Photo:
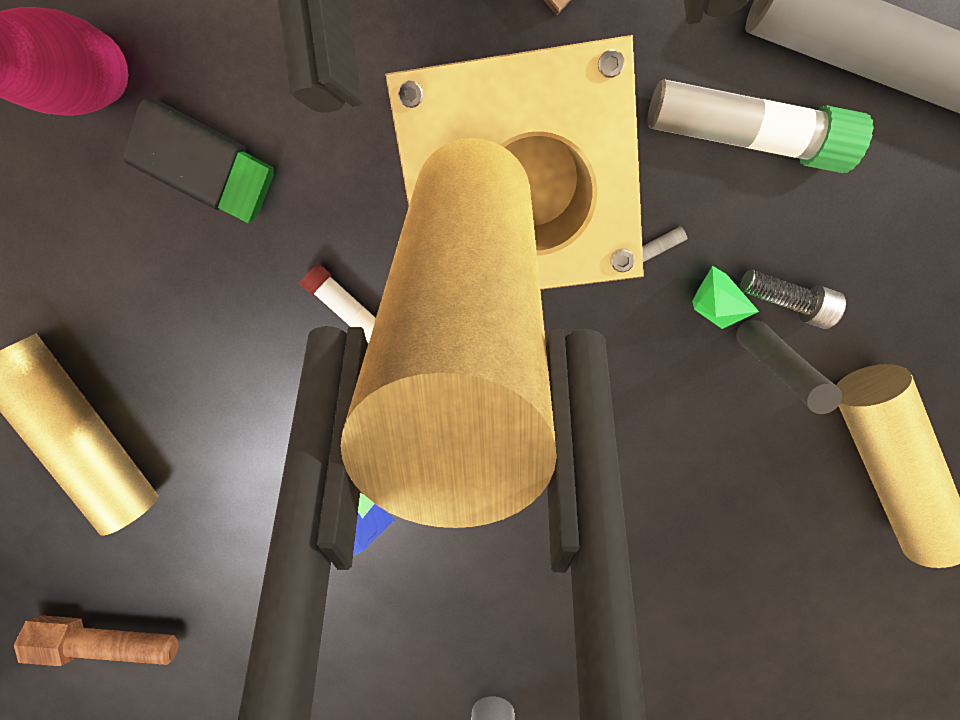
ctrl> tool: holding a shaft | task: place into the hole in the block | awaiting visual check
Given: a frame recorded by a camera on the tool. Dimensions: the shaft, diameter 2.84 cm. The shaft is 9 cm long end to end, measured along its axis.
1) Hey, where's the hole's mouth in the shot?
[536, 195]
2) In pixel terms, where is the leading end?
[472, 196]
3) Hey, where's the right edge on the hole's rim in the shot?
[592, 195]
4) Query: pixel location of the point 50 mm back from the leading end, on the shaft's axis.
[463, 301]
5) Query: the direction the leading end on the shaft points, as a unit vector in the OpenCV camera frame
[0.03, -0.59, 0.81]
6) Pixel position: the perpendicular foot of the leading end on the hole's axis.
[537, 199]
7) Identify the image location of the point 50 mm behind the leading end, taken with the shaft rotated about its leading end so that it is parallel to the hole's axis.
[458, 233]
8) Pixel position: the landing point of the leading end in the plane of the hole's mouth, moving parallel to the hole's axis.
[474, 192]
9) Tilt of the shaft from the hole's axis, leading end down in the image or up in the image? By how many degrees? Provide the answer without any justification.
Up, 15°
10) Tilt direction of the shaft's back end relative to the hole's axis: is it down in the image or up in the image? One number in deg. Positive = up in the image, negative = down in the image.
-15
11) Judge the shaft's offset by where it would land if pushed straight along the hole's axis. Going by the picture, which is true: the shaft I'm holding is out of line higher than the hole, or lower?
higher
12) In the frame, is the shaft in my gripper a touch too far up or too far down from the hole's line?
up
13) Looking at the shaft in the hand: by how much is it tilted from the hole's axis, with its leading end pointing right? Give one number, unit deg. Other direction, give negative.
-1
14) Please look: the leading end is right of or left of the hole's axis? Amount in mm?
Left, 16.0 mm
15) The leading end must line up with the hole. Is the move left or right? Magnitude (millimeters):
Right, 16.0 mm
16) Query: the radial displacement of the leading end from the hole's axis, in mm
16.0 mm
